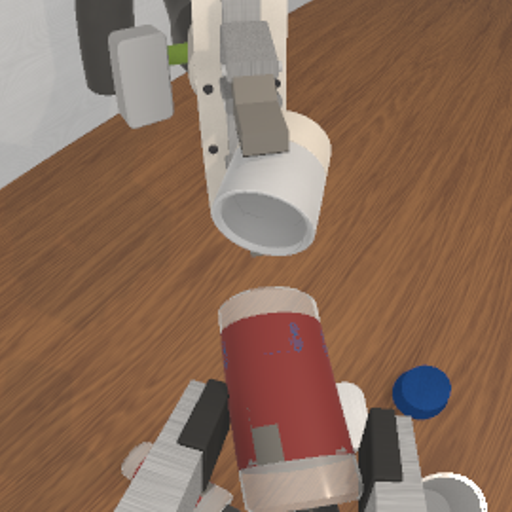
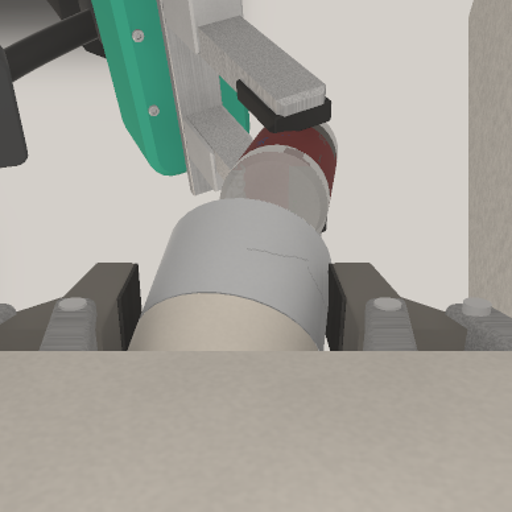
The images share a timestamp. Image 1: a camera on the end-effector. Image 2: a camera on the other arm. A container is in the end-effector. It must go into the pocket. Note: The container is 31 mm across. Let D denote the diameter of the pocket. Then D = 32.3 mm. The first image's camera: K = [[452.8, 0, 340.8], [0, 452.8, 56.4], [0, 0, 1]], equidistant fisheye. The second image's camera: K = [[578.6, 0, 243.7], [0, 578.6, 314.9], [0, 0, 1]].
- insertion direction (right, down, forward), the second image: [-0.17, 0.75, -0.64]
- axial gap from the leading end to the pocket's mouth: 31.2 mm
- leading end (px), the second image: (271, 209)

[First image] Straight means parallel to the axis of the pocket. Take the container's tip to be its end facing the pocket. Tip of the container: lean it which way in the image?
Right
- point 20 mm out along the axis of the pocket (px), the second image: (261, 209)
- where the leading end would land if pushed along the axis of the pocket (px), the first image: (285, 232)
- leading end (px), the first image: (266, 306)
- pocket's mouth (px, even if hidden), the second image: (248, 263)
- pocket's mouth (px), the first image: (261, 226)
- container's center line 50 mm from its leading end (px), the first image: (295, 456)
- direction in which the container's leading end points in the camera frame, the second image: [-0.18, 0.48, -0.86]
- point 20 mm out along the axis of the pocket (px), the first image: (248, 271)
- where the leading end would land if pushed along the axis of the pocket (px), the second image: (254, 289)
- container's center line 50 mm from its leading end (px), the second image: (292, 162)
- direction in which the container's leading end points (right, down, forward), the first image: [-0.23, -0.53, 0.81]

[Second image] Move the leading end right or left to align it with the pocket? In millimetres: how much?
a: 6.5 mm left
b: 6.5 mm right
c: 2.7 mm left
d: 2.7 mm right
c

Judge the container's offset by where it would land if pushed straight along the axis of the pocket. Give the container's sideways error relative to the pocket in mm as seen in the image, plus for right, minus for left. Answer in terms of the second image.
+2.7 mm
